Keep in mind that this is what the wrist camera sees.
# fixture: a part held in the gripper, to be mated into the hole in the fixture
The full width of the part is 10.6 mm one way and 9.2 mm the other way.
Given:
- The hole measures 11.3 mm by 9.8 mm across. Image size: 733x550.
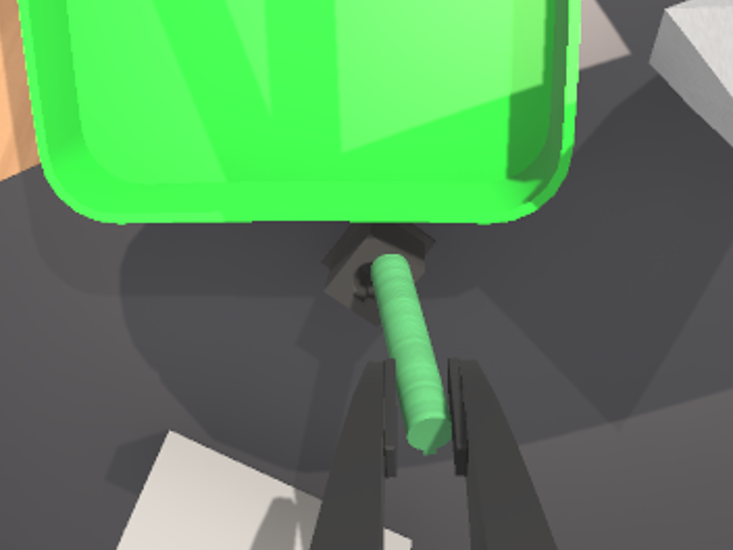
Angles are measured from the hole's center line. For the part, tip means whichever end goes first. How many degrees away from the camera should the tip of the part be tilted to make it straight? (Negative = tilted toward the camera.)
12°

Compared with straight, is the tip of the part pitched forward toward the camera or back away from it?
The tip is pitched forward toward the camera.

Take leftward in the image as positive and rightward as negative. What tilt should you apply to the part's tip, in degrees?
-13°

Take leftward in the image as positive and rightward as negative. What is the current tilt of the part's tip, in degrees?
13°

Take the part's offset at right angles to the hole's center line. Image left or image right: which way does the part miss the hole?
Image right

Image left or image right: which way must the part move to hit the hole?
Image left

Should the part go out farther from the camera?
Yes

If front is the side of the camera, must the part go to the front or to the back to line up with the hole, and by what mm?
To the back, 7.6 mm.

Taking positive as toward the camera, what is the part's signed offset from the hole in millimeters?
+7.6 mm

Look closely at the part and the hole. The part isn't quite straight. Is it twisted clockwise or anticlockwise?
anticlockwise
